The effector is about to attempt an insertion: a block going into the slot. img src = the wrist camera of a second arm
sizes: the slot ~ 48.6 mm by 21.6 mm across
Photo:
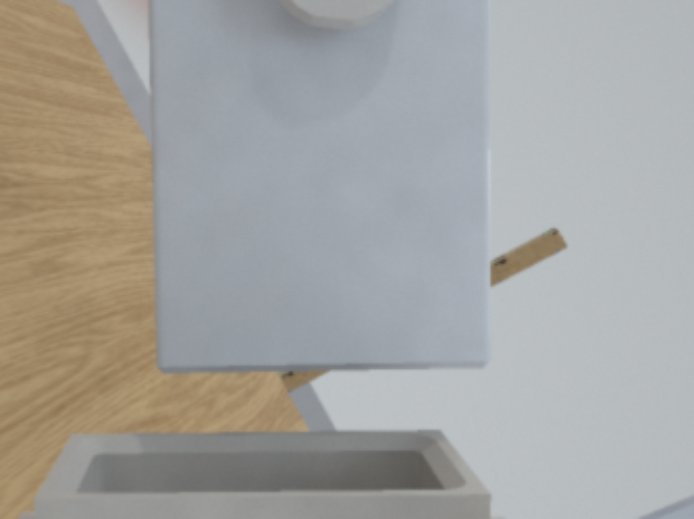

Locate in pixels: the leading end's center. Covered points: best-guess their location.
(318, 368)
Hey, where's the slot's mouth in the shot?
(258, 460)
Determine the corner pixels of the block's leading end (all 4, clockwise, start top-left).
(162, 373), (174, 368), (457, 363), (484, 368)
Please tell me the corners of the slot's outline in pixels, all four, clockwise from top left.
(93, 440), (419, 437), (452, 484), (70, 488)
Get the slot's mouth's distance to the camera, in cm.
13.4 cm
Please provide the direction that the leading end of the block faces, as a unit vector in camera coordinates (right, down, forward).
[0.02, 1.00, 0.04]
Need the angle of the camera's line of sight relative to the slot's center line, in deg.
73
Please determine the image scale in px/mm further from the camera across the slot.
2.2
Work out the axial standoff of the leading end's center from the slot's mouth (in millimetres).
9.4
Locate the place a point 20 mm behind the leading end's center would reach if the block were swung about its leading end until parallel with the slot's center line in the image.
(319, 236)
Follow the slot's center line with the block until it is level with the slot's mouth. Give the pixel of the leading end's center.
(318, 427)
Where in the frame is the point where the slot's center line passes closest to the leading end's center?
(258, 394)
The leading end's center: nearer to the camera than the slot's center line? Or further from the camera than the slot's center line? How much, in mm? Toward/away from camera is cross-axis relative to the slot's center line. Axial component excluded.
17.6 mm further
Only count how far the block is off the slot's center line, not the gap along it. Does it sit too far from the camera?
Yes.
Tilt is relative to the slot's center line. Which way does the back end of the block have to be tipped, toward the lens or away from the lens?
Toward the lens
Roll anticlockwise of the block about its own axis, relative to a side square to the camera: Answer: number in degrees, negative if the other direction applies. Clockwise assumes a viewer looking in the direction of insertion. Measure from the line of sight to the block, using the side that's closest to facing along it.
4
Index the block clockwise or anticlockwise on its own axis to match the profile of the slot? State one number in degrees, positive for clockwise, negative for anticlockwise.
-2
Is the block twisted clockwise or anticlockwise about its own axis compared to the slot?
clockwise
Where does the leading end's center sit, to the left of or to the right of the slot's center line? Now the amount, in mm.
8.7 mm right
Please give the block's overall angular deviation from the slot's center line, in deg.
10
